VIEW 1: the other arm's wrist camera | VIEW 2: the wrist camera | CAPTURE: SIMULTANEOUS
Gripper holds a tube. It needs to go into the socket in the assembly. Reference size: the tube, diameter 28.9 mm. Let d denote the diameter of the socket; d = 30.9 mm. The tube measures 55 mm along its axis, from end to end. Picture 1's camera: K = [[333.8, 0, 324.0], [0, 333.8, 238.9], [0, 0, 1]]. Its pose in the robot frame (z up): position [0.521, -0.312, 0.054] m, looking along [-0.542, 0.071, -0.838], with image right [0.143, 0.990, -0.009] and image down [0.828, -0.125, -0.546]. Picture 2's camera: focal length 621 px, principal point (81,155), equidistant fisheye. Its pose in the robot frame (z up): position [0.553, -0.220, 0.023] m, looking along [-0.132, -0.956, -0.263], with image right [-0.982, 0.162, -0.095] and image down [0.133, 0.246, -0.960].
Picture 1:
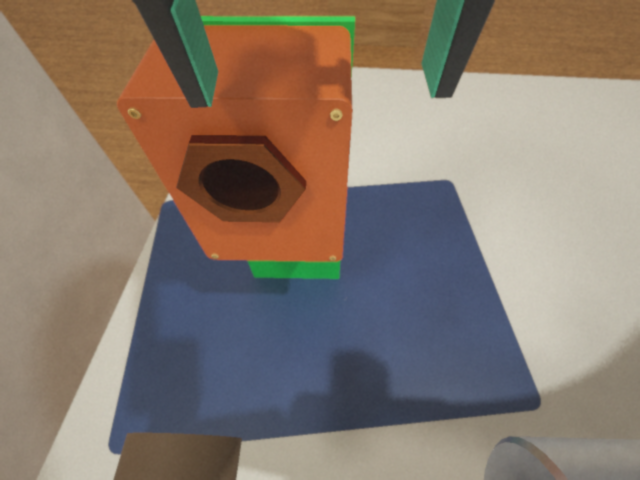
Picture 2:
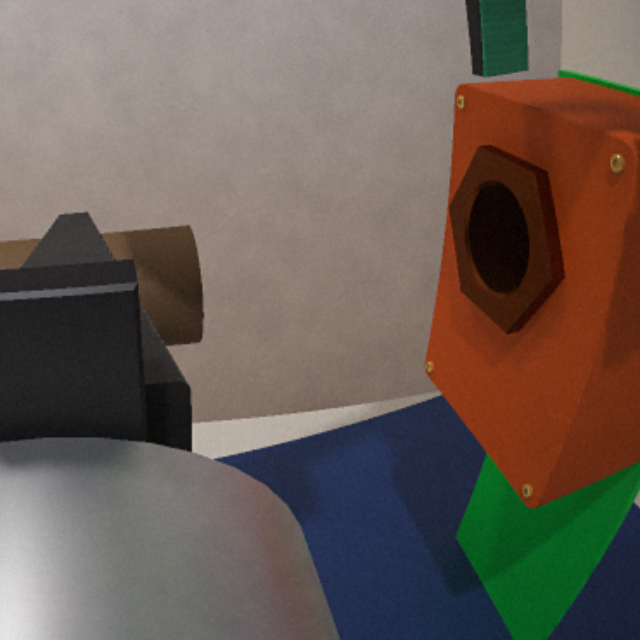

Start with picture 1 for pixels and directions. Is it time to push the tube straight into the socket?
Yes. It's lined up and straight, so guide it straight in.
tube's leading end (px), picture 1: (187,436)
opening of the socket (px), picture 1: (240,189)
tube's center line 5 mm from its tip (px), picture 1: (182,458)
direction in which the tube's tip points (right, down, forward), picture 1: [0.03, -0.84, 0.55]
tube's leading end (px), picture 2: (193,284)
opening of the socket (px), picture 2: (494,239)
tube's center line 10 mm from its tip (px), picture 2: (152,288)
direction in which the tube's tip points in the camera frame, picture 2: [1.00, -0.09, -0.03]
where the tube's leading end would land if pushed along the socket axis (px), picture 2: (493,240)
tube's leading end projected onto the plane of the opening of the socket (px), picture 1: (240,189)
